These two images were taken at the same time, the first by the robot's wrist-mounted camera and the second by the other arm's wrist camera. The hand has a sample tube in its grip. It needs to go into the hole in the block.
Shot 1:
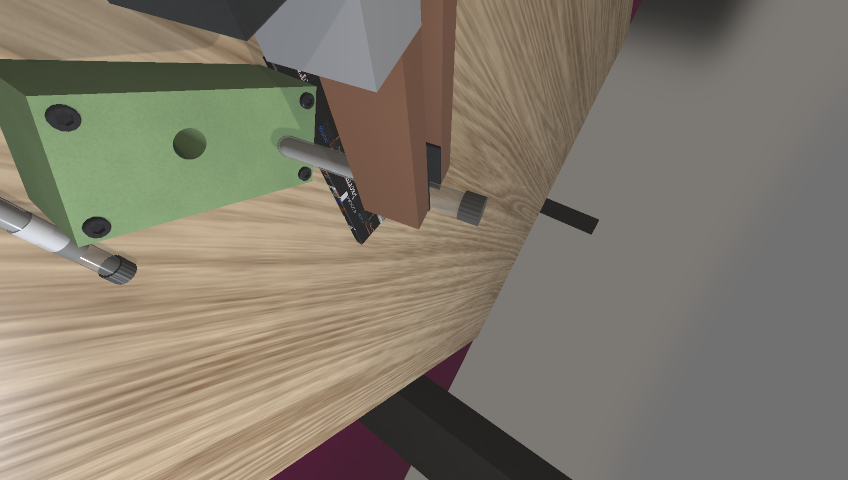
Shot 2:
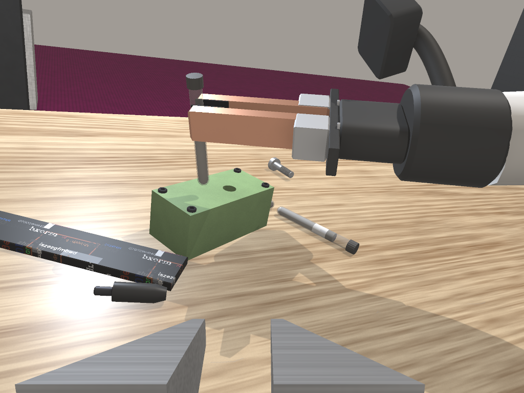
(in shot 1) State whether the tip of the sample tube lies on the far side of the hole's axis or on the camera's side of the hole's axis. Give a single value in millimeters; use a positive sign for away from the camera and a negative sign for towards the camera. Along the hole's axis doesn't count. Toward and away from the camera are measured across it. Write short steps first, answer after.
Shot 1: leading end at (279, 143), hole at (190, 144)
Shot 2: leading end at (203, 184), hole at (229, 188)
Let g be the gap along the axis, d the offset away from shot 1's camera, and s the offset downward in shot 1
s ≈ -15.5 mm
In shot 1 it looks 24.0 mm out along the axis: 0.54 g + 0.84 d + 0.08 s = 24.0
In shot 2 it looks 0.2 mm out along the axis: 0.9 g - 0.1 d + 0.42 s = 0.2
Solving: g = 10.1 mm, d = 23.6 mm
=> +23.6
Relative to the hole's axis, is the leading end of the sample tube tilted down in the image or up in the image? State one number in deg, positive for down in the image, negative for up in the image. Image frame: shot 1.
+8
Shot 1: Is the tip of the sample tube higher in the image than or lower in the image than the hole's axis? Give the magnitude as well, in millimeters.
15.5 mm higher
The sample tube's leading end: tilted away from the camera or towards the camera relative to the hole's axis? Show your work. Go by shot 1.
Leading end at (279, 143)
50 mm back along its center line: (396, 182)
If it were straight, that would be at (378, 192)
The difference has a component of 14.9 px away from the camera
At about 1.55 px/mm, that's 14.9 / 1.55 = 9.6 mm
Its tail end leans asin(9.6 / 50) = 11° that way, so its leading end points towards the camera
=> towards
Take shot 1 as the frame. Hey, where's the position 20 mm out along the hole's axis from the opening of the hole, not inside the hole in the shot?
(225, 164)
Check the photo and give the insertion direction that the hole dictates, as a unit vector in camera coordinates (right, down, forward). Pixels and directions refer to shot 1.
[-0.81, -0.43, 0.39]
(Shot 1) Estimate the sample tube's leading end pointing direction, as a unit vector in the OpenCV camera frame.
[-0.92, -0.34, 0.21]
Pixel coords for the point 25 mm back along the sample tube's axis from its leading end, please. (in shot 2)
(201, 155)
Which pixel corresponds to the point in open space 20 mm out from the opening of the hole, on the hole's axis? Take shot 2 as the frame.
(232, 165)
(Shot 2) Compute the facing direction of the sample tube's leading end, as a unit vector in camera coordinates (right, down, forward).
[-0.02, 0.81, 0.59]
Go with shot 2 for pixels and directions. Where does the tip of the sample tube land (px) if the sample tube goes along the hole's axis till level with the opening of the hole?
(202, 196)
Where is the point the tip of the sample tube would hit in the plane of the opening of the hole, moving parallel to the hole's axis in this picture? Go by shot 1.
(263, 135)
